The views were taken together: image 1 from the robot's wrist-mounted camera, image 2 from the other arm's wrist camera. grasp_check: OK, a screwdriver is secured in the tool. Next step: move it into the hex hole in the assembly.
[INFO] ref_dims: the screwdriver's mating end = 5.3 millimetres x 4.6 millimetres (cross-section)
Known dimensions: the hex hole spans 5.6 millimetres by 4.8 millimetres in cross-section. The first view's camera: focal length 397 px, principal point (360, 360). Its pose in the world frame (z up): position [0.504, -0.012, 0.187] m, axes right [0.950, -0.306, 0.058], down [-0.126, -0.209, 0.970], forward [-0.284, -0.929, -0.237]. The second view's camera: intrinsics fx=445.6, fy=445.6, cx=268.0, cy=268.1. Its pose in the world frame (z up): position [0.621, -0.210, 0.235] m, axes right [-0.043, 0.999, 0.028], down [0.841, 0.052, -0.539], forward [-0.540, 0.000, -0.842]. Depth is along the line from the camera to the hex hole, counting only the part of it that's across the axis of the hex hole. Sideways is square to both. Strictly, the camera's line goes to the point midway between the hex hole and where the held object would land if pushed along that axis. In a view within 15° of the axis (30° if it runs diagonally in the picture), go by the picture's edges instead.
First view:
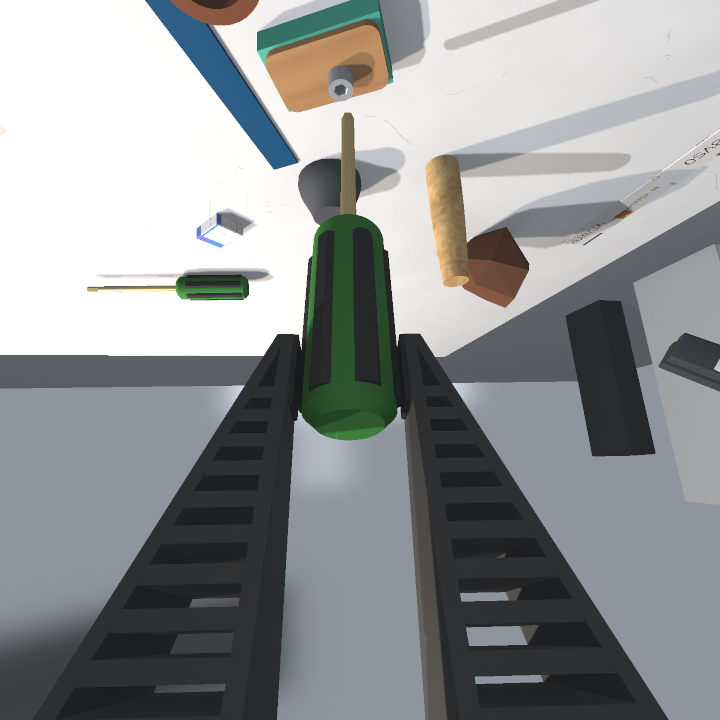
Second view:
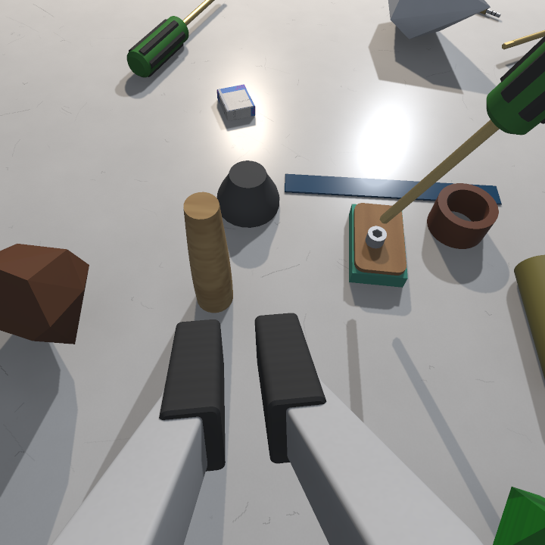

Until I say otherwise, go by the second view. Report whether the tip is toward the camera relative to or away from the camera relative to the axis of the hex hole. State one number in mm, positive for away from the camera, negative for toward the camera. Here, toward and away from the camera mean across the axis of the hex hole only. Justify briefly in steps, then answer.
The second view: tip at (383, 220), hex hole at (377, 233)
The first view: tip at (347, 118), hex hole at (340, 90)
Let g be the gap along the axis, d the offset away from the second view's camera, and s the offset to the right in the second view
s ≈ 0.3 mm
In the second view it looks 7.9 mm out along the axis: 0.64 g + 0.77 d = 7.9
In the first view it looks 2.3 mm across the axis (right is positive): -1.0 d + 0.07 s = 2.3
Solving: g = 15.1 mm, d = -2.3 mm
Final answer: -2.3
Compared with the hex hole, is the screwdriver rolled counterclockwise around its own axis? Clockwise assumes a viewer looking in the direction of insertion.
No
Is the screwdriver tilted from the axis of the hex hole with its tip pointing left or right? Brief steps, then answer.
Tip at (383, 220)
50 mm back along its center line: (447, 165)
If it were straight, that would be at (409, 151)
The difference has a component of 40.4 px right
At about 2.25 px/mm, that's 40.4 / 2.25 = 18.0 mm
Its back end leans asin(18.0 / 50) = 21° that way, so its tip points left
Final answer: Left
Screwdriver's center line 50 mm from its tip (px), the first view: (348, 183)
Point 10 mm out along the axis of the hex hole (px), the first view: (341, 109)
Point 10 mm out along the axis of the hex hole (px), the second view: (381, 222)
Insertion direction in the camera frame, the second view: [-0.03, 0.54, 0.84]
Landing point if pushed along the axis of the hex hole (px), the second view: (376, 236)
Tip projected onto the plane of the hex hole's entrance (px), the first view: (346, 89)
